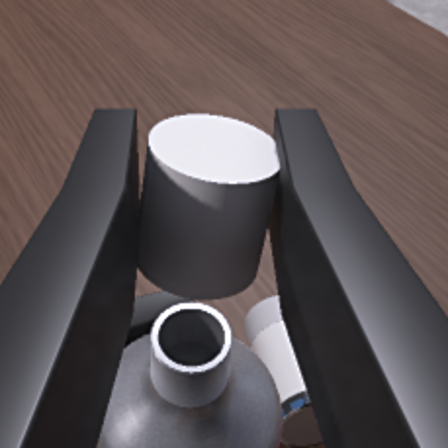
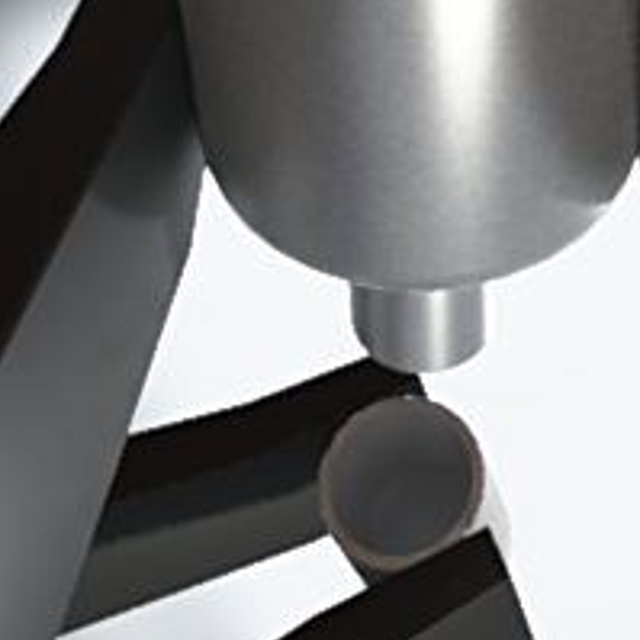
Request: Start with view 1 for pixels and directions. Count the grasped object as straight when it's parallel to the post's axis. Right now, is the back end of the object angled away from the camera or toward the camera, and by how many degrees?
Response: Away from the camera, 15 degrees
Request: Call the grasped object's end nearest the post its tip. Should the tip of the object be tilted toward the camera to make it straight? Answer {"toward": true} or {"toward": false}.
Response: {"toward": false}
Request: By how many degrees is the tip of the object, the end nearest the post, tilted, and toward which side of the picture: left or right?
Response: 6° to the left
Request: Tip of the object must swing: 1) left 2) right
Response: 2
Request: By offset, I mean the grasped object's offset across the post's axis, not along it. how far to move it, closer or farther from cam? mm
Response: farther, 3.3 mm
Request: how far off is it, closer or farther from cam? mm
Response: closer, 3.3 mm
